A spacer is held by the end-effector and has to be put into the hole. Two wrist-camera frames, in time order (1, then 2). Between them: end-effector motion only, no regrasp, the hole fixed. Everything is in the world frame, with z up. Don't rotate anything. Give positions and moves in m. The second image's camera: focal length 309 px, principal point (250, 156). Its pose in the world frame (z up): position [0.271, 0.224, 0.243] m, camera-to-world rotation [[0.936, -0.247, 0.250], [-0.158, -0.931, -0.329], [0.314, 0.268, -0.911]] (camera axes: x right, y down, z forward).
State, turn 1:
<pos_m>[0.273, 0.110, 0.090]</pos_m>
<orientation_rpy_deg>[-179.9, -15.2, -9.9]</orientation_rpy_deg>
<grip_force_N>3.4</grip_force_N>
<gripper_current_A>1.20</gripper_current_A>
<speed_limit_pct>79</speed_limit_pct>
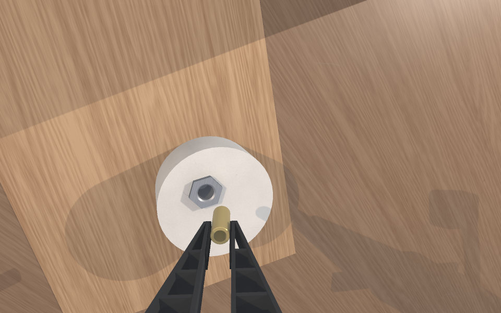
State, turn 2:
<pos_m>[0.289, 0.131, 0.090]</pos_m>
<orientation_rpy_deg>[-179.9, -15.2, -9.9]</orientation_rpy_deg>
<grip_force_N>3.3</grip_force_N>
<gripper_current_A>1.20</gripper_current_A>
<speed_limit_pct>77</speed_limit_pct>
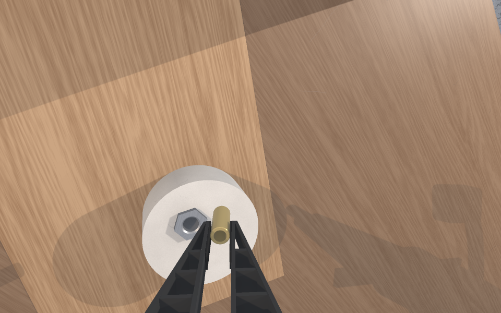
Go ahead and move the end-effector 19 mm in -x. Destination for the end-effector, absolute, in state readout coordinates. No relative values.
[0.270, 0.131, 0.090]
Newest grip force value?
3.3 N
